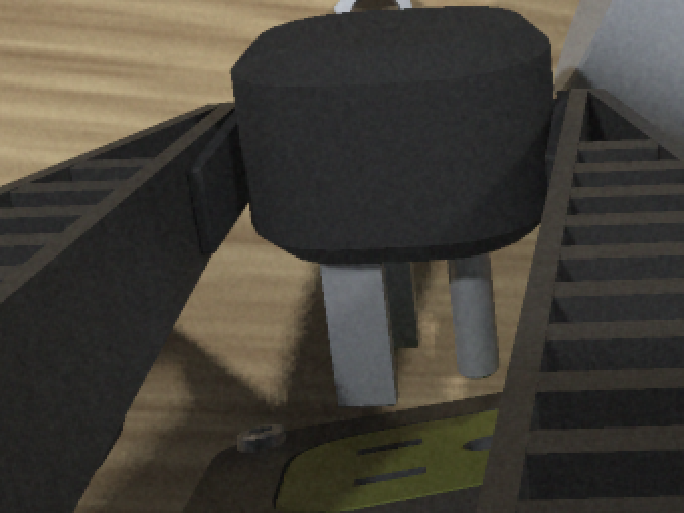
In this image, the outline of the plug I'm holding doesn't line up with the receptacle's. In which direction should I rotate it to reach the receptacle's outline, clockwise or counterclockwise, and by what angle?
Counterclockwise, 14°.
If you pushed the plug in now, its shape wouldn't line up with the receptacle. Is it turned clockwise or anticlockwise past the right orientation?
It's turned clockwise past it.
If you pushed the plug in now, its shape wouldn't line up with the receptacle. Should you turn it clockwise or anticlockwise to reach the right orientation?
Turn it anticlockwise.
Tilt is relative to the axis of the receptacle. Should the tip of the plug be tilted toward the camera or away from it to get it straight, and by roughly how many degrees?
Toward the camera, 18°
